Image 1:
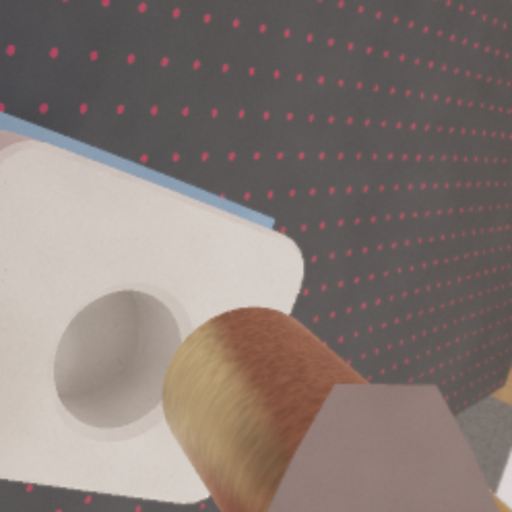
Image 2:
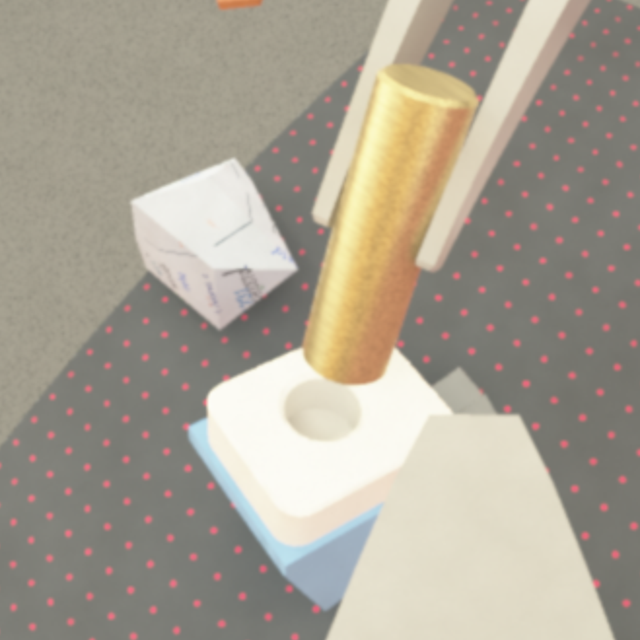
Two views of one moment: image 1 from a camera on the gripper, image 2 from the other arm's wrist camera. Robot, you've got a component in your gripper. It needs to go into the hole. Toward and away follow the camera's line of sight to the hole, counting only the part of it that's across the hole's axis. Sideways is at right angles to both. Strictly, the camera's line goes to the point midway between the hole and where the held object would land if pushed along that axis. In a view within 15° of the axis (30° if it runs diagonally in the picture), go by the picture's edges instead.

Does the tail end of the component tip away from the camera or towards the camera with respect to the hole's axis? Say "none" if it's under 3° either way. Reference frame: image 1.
Towards
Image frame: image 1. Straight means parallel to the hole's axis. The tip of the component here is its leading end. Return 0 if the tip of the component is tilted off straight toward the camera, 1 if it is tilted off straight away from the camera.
1
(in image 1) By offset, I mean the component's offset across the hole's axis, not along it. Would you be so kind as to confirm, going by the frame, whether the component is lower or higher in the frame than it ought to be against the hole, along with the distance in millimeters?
Higher, 7.9 mm
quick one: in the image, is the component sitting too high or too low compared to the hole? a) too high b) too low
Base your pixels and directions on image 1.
a
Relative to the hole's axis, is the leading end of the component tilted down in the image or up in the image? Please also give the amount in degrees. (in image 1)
Up, 10°
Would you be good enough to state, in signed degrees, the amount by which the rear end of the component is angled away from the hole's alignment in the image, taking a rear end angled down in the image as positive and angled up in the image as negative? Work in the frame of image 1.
+10°
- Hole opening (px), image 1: (124, 364)
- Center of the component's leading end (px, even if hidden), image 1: (241, 384)
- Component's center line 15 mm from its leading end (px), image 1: (276, 425)
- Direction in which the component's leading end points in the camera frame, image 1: [-0.46, -0.44, 0.77]
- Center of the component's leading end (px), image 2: (344, 360)
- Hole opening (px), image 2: (323, 405)
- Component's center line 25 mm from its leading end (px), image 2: (363, 292)
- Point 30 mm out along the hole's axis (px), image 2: (332, 347)
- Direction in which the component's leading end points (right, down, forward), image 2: [-0.32, 0.73, 0.61]
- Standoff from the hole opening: 32.6 mm
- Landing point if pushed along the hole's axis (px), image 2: (332, 423)
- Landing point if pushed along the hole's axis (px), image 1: (144, 325)
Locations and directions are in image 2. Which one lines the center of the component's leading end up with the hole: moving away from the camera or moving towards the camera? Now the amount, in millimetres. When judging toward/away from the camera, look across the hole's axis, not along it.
Away, 6.7 mm
